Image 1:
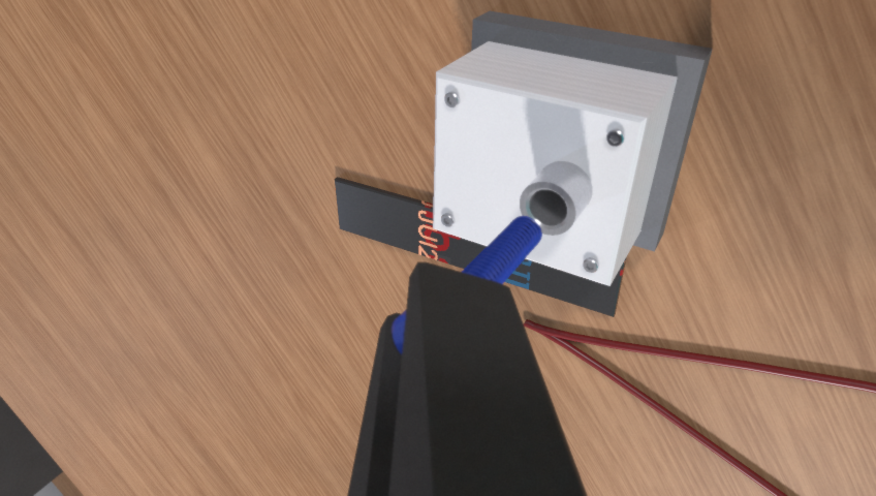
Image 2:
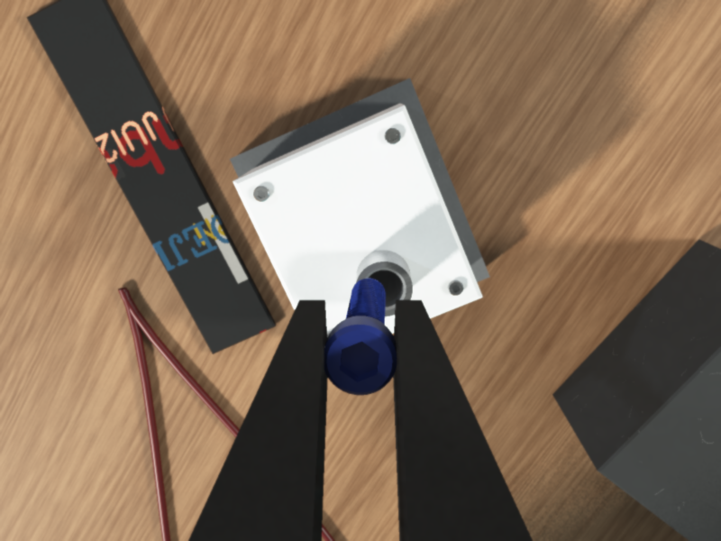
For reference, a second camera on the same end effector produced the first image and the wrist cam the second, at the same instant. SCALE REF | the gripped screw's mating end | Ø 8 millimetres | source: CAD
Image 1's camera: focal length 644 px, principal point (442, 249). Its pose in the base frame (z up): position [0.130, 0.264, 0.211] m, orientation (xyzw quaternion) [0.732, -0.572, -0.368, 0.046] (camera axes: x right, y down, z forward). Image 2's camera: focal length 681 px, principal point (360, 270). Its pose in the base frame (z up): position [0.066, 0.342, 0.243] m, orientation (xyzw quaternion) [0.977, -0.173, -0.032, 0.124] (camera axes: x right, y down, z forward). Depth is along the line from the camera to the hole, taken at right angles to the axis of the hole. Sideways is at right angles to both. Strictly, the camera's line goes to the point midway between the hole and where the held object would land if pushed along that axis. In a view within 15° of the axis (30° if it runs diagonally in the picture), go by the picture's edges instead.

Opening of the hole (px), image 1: (546, 209)
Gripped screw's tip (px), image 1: (526, 230)
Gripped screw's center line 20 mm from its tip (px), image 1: (484, 275)
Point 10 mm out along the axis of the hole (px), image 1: (530, 229)
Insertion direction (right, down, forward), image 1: [0.49, -0.49, 0.73]
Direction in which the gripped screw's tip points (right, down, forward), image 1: [0.52, -0.48, 0.70]
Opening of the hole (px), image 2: (384, 289)
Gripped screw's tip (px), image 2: (368, 294)
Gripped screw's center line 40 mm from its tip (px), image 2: (360, 352)
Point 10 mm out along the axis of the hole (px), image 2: (384, 302)
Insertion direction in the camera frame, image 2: [0.02, -0.25, 0.97]
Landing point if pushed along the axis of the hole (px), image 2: (368, 286)
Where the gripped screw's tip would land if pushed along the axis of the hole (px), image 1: (537, 218)

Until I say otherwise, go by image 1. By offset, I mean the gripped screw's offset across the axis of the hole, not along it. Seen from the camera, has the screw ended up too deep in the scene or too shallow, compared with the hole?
Too deep

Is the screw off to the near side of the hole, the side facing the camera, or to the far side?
far

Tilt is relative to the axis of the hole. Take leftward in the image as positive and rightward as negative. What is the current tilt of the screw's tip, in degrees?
-2°

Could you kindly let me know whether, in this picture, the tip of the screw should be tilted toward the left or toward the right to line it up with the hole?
The tip should be tilted toward the left.

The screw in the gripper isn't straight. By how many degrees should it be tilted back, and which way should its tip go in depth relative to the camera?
2°, tip away from the camera
